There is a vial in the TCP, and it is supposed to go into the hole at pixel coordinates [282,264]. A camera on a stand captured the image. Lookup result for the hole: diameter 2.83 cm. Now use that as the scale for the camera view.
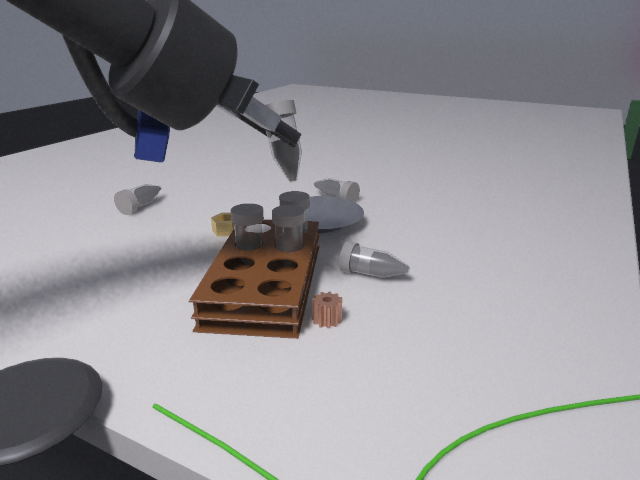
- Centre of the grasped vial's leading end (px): (293, 181)
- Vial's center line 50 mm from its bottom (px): (280, 123)
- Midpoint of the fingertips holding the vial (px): (283, 135)
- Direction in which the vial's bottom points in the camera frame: [0.22, 0.96, 0.15]
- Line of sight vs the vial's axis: 88 degrees
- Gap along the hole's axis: 75 mm
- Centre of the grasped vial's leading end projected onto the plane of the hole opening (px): (295, 260)
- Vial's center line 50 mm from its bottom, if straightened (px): (292, 123)
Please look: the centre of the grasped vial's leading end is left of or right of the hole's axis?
Right
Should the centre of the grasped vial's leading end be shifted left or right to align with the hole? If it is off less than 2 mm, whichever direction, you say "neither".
Left
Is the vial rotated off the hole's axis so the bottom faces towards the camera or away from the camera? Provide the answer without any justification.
Towards
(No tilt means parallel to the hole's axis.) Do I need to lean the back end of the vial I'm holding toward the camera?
Yes.
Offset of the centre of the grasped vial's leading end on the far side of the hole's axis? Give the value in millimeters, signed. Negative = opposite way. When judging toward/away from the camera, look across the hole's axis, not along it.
8
